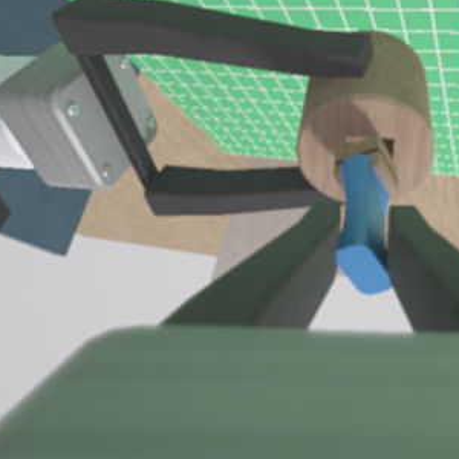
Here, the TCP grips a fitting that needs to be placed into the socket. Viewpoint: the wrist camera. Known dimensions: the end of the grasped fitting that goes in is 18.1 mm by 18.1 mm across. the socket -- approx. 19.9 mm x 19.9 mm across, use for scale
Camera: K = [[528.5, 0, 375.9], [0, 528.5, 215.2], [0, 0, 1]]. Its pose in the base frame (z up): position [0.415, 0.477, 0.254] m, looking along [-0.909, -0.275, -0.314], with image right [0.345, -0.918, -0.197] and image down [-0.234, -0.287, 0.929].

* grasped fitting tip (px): (367, 158)
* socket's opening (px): (368, 157)
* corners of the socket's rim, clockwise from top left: (343, 136), (394, 138), (391, 177), (344, 175)
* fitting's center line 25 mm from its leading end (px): (365, 202)
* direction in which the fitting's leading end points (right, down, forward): [0.01, -0.70, 0.71]
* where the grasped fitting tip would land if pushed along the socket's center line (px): (367, 148)
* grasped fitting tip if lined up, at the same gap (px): (368, 167)
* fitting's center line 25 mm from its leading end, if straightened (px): (365, 202)
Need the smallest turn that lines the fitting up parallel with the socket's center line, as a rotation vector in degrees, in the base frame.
[0, 0, 0]
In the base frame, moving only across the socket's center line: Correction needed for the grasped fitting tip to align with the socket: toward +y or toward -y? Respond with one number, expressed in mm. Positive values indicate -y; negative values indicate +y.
2
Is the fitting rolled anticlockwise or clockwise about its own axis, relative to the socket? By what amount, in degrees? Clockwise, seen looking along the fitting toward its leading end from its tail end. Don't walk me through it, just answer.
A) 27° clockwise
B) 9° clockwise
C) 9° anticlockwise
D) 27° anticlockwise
D
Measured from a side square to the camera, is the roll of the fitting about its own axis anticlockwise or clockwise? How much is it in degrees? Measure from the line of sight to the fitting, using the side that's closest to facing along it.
27° anticlockwise
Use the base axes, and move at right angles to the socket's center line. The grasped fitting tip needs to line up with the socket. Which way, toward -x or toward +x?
-x
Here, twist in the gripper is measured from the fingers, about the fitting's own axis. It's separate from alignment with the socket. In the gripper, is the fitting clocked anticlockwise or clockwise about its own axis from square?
anticlockwise
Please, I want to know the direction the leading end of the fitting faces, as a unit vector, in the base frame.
[-0.48, 0.00, -0.88]
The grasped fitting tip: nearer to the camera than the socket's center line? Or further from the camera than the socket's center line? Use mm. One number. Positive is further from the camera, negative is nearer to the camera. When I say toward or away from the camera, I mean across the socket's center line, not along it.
-5
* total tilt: 0°
